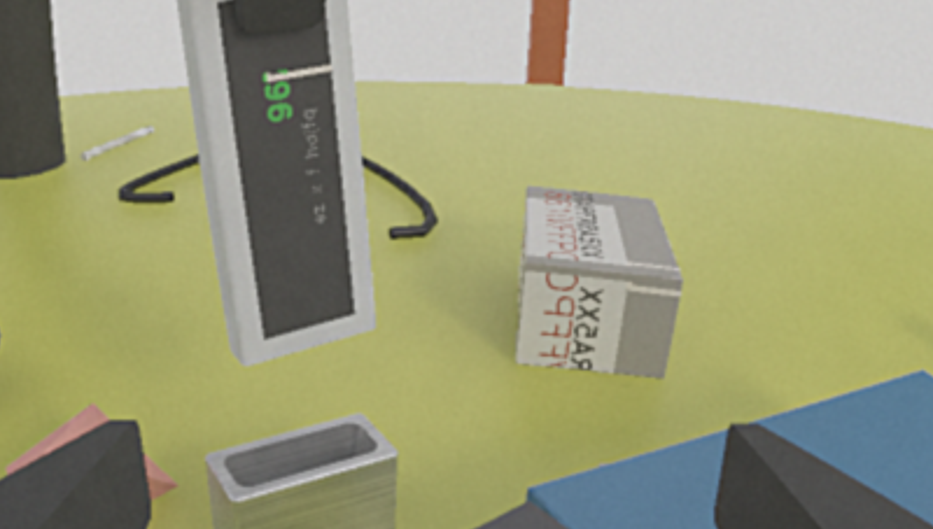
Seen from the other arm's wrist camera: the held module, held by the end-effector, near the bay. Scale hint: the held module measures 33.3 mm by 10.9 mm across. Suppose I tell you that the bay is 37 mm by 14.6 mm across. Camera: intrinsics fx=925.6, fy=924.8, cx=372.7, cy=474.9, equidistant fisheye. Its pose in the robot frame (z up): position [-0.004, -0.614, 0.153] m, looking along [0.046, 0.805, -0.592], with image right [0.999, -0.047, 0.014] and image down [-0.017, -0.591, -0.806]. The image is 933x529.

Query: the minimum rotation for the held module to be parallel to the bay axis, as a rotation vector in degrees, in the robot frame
[2, 5, 0]

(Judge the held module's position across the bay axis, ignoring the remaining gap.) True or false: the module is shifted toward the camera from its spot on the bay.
False

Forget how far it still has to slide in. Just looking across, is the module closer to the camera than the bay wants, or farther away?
farther away

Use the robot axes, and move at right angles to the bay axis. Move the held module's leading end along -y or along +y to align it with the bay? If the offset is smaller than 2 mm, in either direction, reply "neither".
-y

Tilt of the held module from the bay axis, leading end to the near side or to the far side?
near side

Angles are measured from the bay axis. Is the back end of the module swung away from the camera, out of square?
Yes

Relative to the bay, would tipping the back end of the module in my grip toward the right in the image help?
Yes

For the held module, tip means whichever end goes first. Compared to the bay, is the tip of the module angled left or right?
Right.
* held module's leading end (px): (303, 338)
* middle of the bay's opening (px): (301, 453)
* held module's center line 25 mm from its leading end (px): (291, 237)
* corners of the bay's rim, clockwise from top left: (219, 457), (356, 420), (383, 449), (240, 490)
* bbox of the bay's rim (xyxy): [219, 420, 383, 490]
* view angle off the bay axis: 55°
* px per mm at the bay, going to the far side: 2.4
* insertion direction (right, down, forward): [-0.01, 0.81, 0.59]
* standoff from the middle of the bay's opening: 27.5 mm
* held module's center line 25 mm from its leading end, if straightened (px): (301, 237)
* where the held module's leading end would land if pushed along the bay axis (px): (306, 436)
